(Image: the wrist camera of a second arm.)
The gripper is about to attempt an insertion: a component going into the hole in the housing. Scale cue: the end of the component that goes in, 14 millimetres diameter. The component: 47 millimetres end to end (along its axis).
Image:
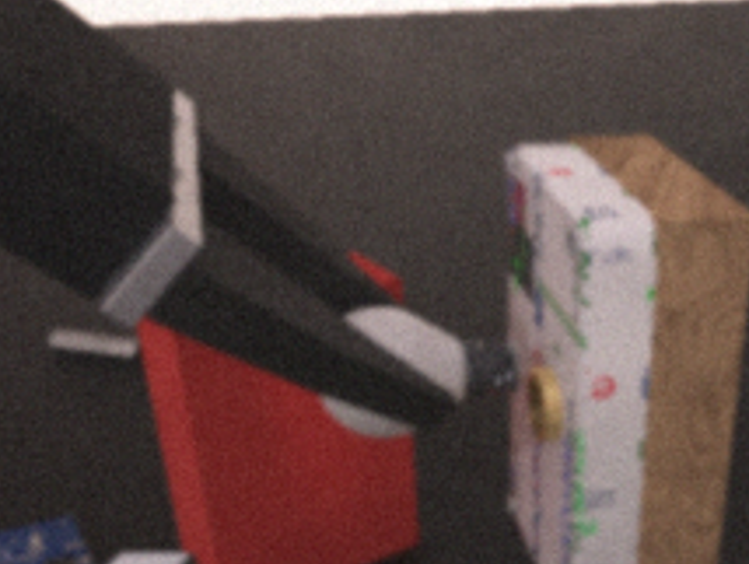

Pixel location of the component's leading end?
(514, 365)

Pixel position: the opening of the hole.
(535, 405)

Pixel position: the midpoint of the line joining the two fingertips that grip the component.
(430, 378)

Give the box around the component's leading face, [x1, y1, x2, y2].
[508, 338, 521, 391]

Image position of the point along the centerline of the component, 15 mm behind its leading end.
(454, 368)

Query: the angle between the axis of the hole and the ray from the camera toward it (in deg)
77°

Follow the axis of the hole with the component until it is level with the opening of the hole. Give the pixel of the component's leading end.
(535, 363)

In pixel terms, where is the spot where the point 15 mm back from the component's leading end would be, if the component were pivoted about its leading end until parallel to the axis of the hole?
(454, 370)

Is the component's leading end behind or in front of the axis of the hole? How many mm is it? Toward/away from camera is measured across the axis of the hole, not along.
Can't tell exactly from this view: probably between 18 mm in front and 2 mm in front. A closer look or another angle would help.

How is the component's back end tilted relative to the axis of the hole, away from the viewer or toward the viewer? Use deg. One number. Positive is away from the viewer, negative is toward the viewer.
-1

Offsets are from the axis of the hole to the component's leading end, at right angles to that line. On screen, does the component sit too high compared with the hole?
Yes

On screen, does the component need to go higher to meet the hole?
No
